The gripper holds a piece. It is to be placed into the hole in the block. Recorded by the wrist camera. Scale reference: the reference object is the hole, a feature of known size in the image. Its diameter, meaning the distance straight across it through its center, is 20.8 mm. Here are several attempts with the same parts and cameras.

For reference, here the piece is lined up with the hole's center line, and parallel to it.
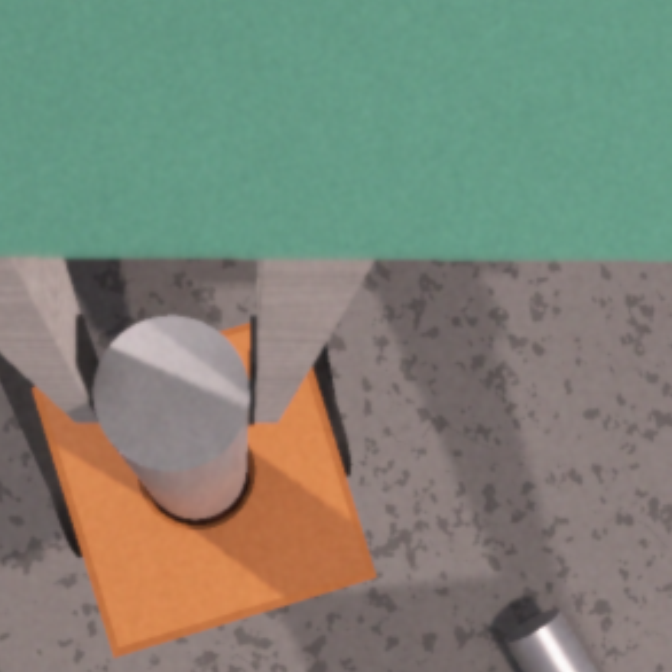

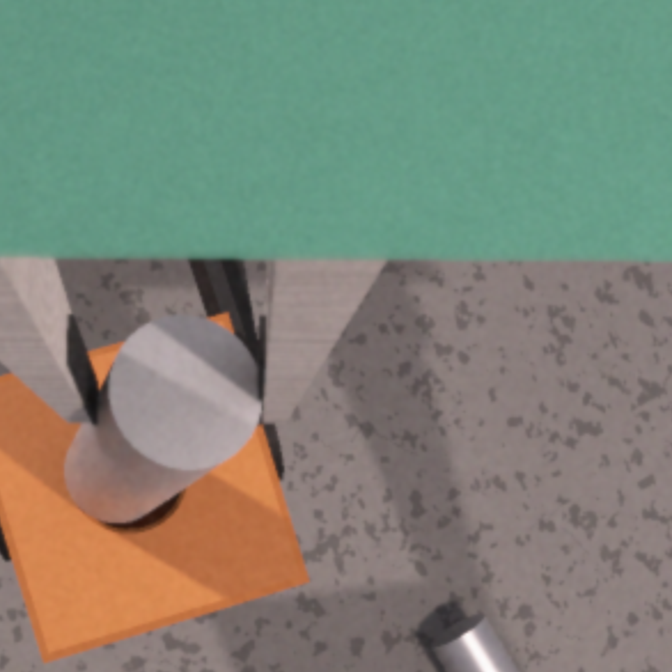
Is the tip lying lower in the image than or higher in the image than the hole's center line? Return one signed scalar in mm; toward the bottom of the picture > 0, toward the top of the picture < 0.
0
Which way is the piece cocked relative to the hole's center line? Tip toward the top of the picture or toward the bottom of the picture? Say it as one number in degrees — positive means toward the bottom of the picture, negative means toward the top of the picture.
1
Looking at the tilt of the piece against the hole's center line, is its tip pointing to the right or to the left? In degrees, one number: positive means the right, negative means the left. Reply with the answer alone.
-9
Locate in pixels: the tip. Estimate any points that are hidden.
x=116, y=472

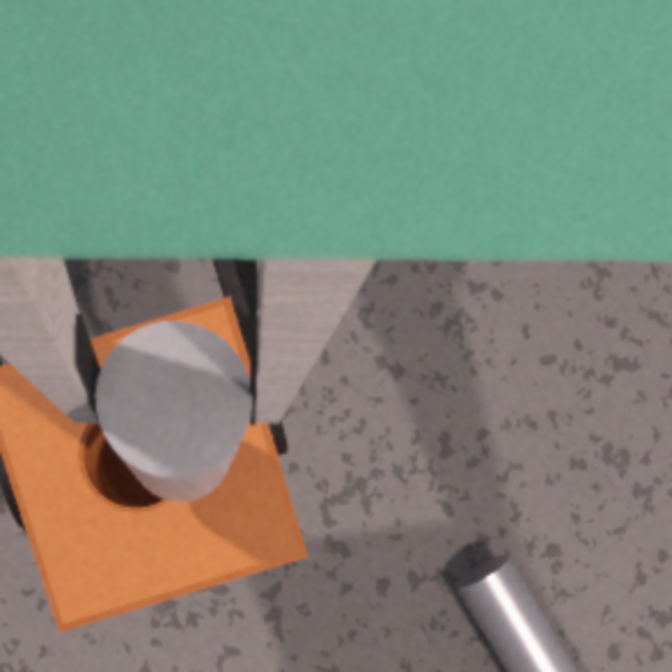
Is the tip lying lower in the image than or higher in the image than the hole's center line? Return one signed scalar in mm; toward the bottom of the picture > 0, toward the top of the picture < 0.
0
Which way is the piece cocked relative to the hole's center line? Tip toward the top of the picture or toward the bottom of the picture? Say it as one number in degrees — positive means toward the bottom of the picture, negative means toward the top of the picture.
3
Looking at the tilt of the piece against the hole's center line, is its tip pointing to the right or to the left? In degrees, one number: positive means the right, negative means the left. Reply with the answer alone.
-2
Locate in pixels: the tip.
x=180, y=451

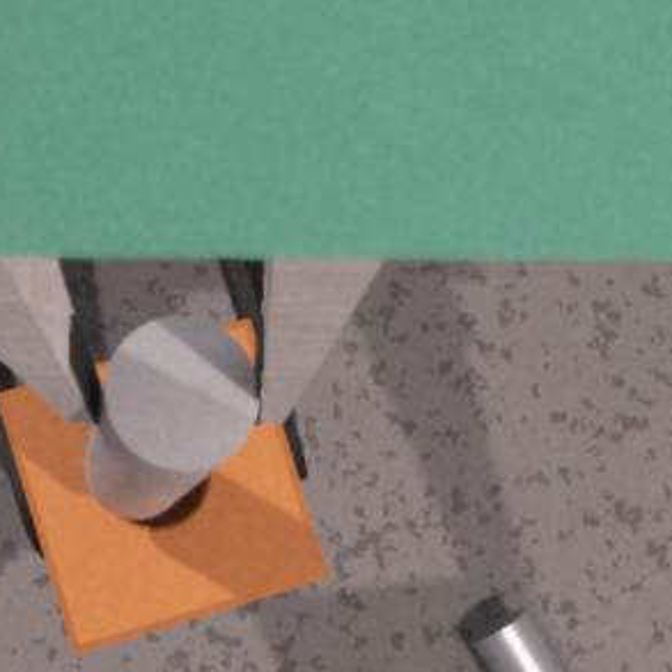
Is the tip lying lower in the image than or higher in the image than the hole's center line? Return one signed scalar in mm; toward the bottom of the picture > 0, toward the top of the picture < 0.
0
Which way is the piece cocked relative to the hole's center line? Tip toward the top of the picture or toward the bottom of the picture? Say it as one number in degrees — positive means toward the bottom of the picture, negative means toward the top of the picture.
0
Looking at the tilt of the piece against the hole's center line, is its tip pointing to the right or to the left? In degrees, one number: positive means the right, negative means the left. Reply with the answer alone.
-10
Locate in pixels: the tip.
x=135, y=468
